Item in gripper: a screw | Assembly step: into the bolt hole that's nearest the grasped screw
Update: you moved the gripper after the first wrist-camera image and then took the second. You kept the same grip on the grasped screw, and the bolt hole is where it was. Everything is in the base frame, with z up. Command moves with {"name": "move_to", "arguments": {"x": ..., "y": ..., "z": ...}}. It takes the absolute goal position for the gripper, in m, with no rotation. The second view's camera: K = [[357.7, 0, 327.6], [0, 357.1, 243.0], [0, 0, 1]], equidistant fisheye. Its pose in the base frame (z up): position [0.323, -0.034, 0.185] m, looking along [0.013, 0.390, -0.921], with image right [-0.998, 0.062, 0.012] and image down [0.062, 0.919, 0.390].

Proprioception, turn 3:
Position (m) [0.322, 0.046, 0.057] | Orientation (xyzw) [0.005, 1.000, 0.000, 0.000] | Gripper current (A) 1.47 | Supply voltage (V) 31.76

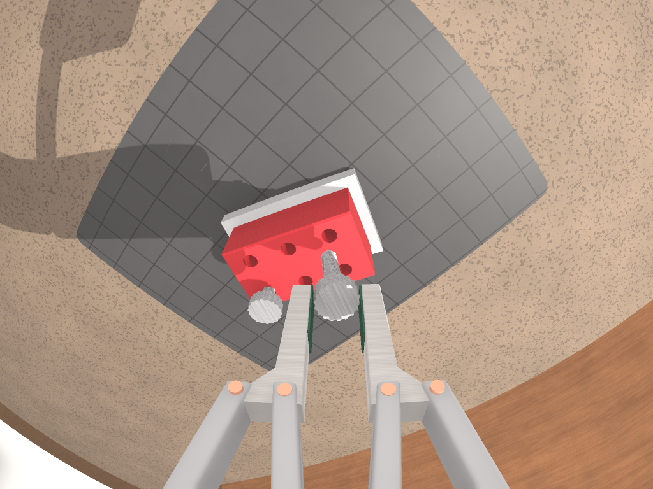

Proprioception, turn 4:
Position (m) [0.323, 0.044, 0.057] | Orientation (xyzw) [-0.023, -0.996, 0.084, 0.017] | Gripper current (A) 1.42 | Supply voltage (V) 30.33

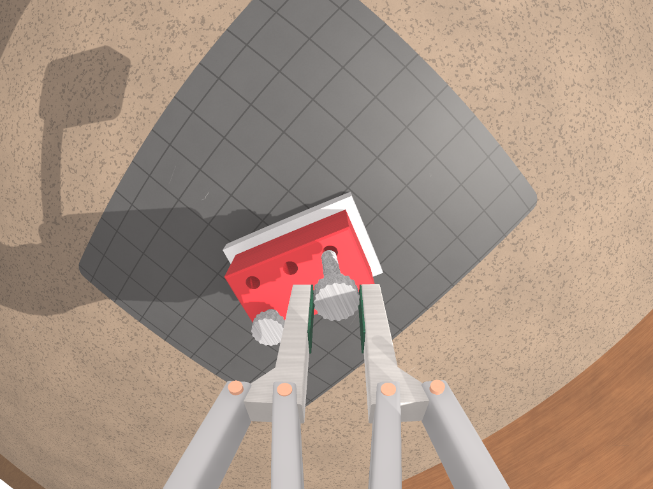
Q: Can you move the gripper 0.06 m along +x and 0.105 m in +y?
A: {"name": "move_to", "arguments": {"x": 0.383, "y": 0.149, "z": 0.057}}

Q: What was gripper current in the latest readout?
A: 1.42 A

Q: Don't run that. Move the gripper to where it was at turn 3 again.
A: {"name": "move_to", "arguments": {"x": 0.322, "y": 0.046, "z": 0.057}}
